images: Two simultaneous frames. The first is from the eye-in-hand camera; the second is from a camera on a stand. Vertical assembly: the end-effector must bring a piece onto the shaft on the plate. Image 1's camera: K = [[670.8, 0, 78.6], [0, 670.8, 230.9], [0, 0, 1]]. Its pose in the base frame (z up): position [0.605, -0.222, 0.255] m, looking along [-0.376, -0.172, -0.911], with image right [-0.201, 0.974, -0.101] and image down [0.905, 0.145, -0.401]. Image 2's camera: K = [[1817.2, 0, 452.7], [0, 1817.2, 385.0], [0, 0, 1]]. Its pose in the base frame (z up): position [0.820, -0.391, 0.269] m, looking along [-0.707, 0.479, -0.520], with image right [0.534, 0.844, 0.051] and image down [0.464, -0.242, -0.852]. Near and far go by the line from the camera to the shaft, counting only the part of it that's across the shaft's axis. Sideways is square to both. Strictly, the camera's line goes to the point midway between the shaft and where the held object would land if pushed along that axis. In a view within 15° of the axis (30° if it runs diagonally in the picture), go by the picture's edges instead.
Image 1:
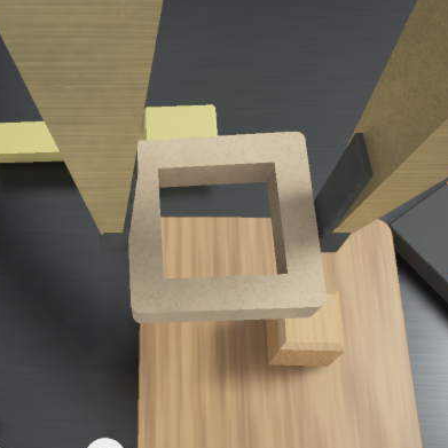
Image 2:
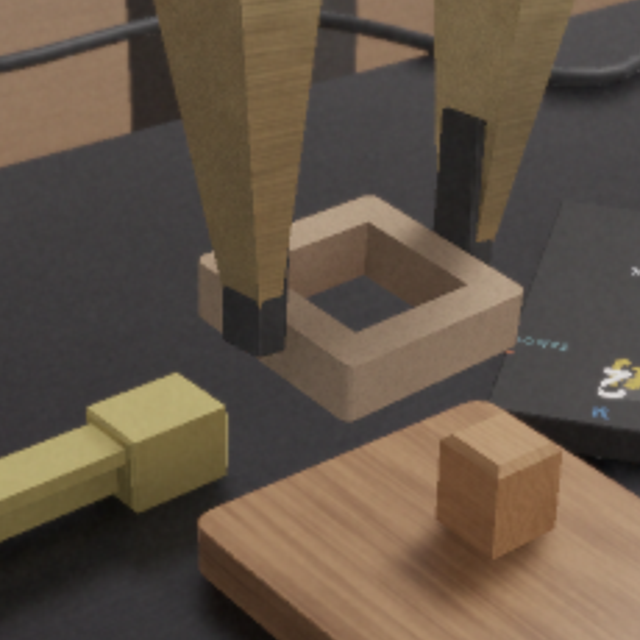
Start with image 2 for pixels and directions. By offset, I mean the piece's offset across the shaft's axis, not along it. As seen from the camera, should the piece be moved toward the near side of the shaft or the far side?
far
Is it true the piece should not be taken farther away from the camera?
No
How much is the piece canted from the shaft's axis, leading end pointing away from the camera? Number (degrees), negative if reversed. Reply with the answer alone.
3
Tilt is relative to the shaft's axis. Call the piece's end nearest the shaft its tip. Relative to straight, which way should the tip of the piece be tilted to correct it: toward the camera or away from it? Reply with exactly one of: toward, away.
toward
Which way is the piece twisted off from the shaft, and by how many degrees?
Counterclockwise, 3°
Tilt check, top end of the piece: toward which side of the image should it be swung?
Left
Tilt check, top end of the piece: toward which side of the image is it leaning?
Right
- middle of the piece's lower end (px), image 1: (216, 235)
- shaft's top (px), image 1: (310, 317)
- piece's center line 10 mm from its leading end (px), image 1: (219, 223)
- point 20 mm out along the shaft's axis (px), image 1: (325, 298)
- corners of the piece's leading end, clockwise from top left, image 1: (126, 162), (294, 152), (315, 317), (132, 323)
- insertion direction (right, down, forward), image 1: [0.10, 0.40, 0.91]
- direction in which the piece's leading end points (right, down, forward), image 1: [0.11, 0.33, 0.94]
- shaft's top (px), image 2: (501, 438)
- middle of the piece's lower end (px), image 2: (357, 329)
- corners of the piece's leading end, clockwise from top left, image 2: (193, 313), (366, 246), (520, 344), (346, 425)
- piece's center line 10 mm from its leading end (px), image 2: (360, 289)
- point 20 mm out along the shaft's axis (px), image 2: (507, 364)
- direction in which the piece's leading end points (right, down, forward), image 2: [-0.10, 0.82, 0.57]
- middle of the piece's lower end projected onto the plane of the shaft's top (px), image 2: (353, 457)
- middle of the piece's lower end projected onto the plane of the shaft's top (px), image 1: (207, 274)
